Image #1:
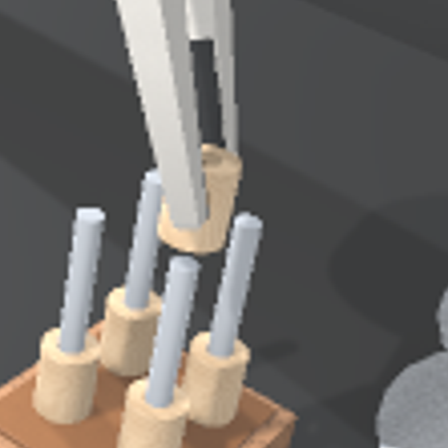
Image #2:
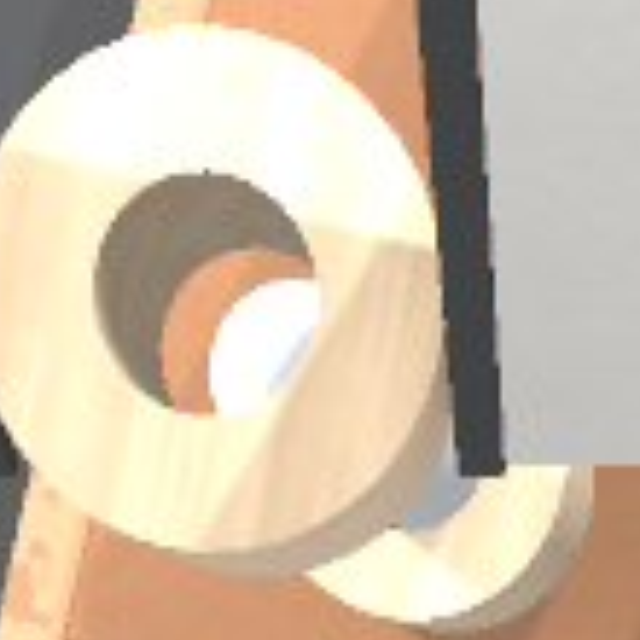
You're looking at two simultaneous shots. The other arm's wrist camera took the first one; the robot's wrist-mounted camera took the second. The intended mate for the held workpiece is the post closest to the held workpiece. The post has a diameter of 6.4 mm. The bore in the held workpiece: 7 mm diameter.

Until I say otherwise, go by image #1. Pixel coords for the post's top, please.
(185,263)
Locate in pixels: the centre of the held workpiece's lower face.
(190,236)
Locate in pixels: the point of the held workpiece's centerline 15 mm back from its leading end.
(203,176)
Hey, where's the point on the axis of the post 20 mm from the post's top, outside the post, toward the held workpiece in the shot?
(200,187)
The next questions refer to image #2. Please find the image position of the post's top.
(294,373)
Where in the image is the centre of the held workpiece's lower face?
(258,355)
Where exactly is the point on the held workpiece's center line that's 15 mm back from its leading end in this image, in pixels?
(218,309)
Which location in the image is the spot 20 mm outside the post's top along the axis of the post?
(206,314)
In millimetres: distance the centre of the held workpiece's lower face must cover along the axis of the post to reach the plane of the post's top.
7.5 mm
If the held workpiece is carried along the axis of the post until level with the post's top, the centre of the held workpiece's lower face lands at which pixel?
(288,375)
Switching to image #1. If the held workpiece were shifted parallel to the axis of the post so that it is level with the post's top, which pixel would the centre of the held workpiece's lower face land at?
(184,264)
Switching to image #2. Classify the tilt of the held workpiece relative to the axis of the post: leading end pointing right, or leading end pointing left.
left
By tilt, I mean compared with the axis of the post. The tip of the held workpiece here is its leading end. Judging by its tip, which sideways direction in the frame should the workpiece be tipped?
Right
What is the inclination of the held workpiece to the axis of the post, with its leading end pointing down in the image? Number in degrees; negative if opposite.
0
